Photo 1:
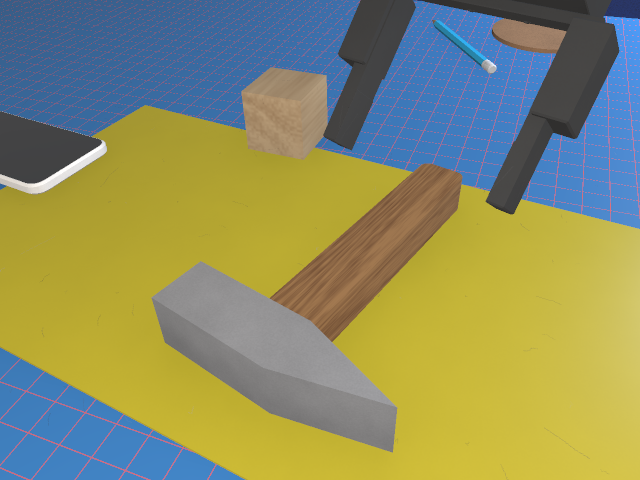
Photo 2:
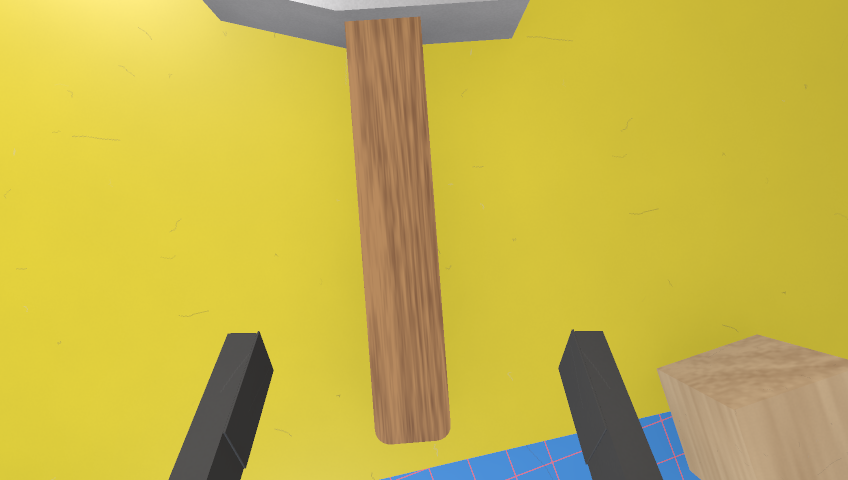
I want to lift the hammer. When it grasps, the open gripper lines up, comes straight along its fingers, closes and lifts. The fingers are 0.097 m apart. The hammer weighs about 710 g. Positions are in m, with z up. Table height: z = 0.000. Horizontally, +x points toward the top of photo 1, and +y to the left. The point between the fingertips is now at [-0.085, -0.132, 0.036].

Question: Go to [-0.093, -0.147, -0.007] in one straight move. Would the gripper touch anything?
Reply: Yes.
